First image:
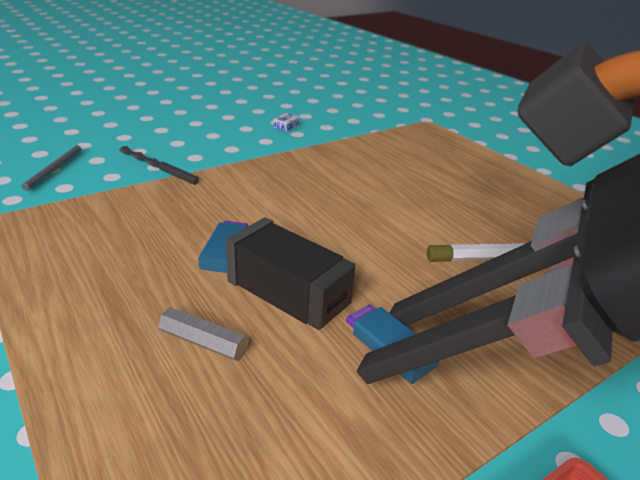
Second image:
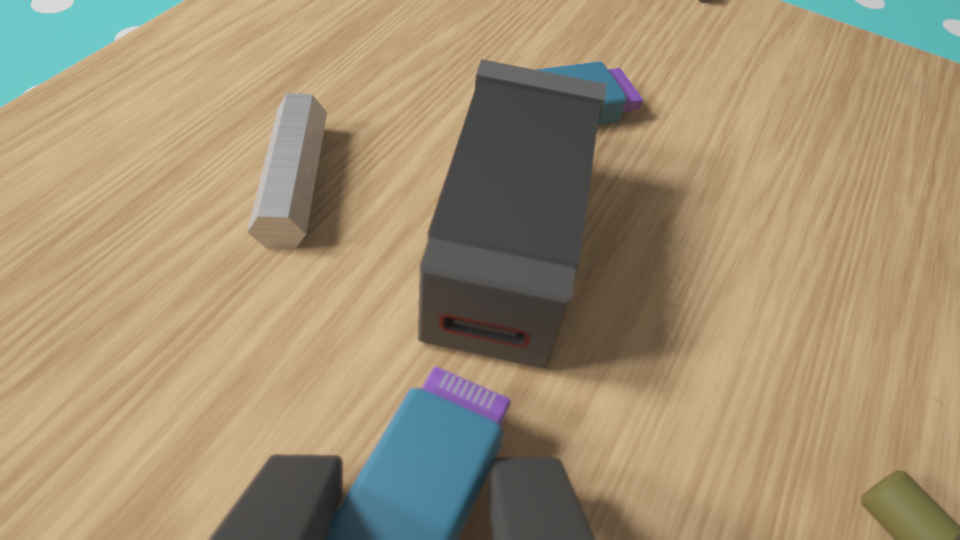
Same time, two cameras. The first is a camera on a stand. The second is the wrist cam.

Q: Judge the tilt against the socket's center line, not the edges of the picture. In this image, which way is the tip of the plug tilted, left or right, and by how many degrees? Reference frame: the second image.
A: Right, 13 degrees

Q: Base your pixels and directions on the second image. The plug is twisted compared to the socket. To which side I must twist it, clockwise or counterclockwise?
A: Clockwise

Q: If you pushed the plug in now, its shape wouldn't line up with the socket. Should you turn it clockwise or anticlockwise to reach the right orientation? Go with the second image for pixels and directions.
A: Turn it clockwise.
